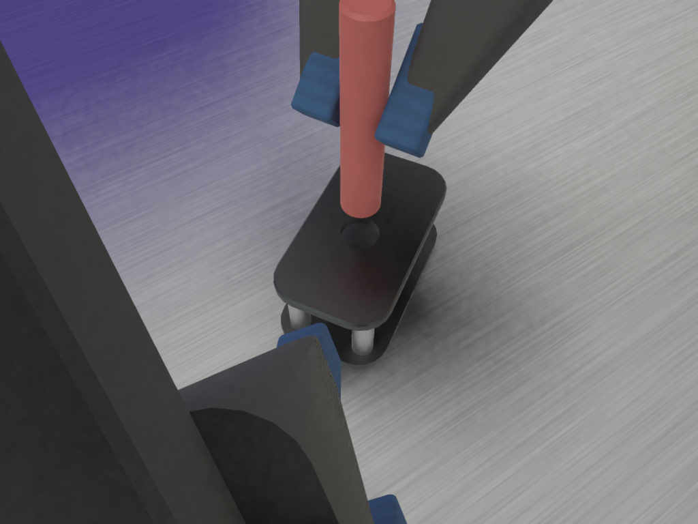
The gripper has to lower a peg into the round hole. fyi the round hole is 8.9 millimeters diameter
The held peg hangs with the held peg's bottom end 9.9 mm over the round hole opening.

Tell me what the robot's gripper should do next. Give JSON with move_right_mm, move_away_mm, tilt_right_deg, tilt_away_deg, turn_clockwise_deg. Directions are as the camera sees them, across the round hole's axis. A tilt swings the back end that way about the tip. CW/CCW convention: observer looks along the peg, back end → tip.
{"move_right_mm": 0.1, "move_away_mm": -0.1, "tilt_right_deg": 0, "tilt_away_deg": 0, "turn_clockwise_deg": 0}
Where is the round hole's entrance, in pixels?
[360, 232]
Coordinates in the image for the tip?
[360, 204]
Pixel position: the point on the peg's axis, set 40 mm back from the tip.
[366, 39]
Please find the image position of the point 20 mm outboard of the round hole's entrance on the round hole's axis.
[362, 171]
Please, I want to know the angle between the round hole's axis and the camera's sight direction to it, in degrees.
38 deg
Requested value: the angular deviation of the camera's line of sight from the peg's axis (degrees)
40 deg
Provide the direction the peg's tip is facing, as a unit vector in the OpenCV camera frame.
[0.00, 0.56, 0.83]
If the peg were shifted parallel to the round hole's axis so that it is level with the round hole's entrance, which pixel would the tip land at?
[359, 232]
